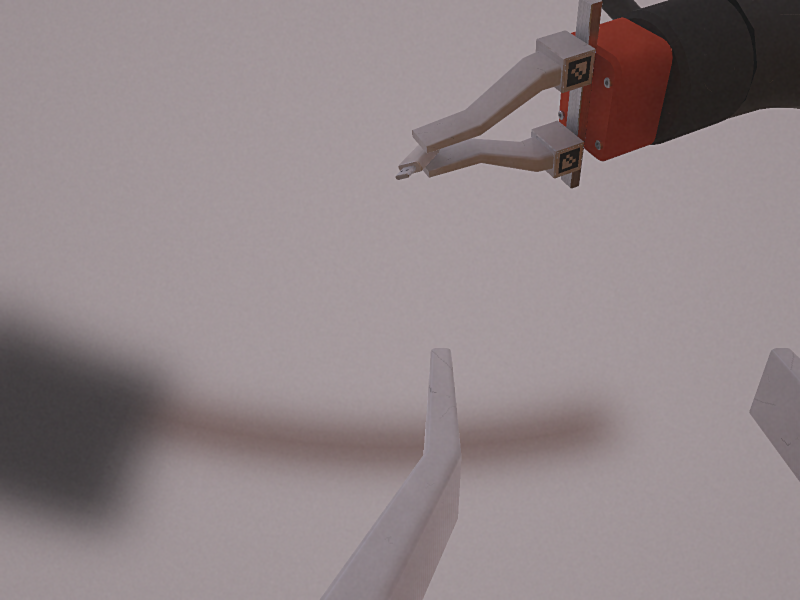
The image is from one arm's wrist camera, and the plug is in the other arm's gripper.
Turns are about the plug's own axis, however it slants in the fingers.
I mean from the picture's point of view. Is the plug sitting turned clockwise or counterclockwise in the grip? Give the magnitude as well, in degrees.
Counterclockwise, 27°
